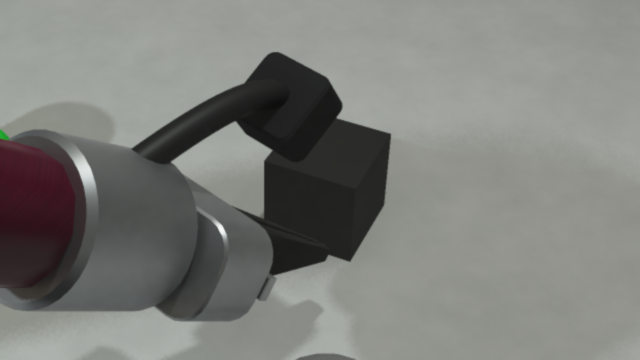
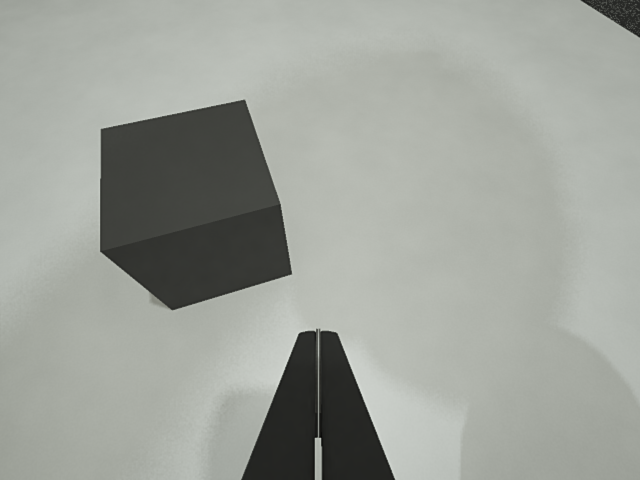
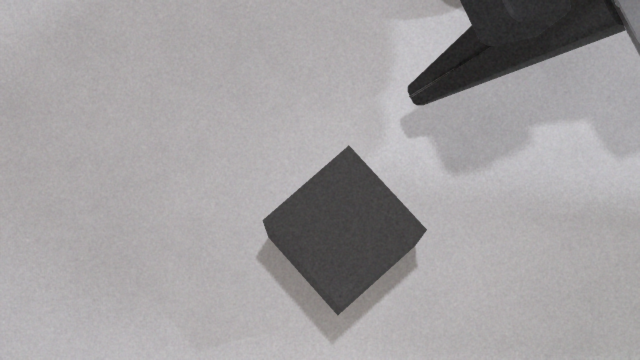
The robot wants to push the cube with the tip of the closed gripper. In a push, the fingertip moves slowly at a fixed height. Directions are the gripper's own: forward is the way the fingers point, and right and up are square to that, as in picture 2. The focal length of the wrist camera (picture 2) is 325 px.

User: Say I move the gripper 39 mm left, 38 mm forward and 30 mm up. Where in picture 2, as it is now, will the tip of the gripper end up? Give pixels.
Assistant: (216, 212)

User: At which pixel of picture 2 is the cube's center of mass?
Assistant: (207, 209)

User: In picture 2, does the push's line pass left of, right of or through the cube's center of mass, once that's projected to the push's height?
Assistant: Through it

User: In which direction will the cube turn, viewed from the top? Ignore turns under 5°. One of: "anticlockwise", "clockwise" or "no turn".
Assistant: no turn

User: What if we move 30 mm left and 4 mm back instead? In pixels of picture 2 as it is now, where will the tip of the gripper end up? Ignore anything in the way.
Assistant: (218, 348)

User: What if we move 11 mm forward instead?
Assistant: (318, 317)

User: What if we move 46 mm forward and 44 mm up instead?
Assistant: (318, 171)

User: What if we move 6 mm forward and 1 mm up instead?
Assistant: (318, 324)

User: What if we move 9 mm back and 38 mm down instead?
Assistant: (318, 449)
